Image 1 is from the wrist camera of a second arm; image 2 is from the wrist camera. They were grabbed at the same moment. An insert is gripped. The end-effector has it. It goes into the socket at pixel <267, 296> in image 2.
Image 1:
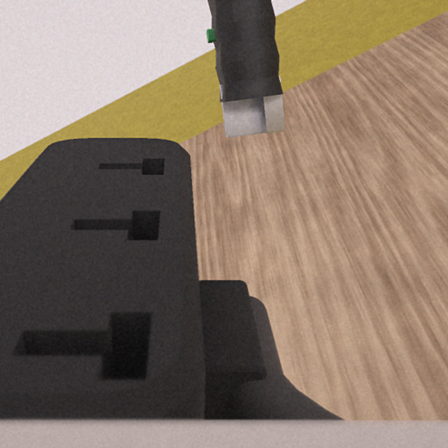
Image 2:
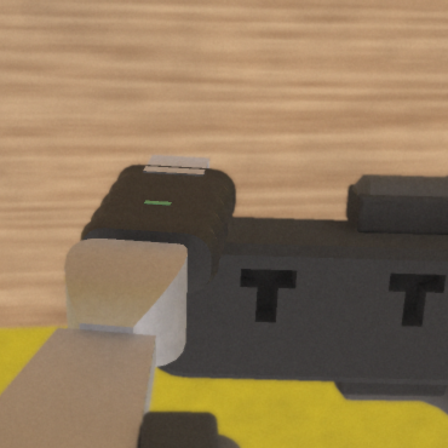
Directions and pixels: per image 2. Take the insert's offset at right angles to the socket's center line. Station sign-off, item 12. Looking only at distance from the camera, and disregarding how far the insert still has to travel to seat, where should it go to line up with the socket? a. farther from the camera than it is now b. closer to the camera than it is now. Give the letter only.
a

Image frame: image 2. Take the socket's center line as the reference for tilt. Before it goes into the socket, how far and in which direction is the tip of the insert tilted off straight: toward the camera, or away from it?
5° toward the camera

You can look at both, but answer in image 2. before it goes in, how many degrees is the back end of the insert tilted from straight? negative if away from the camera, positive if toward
-5°

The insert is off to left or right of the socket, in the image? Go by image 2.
Left

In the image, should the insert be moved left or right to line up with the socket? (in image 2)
Right

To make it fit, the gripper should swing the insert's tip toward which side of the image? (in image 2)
Left

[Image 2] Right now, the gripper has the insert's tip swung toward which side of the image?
Right
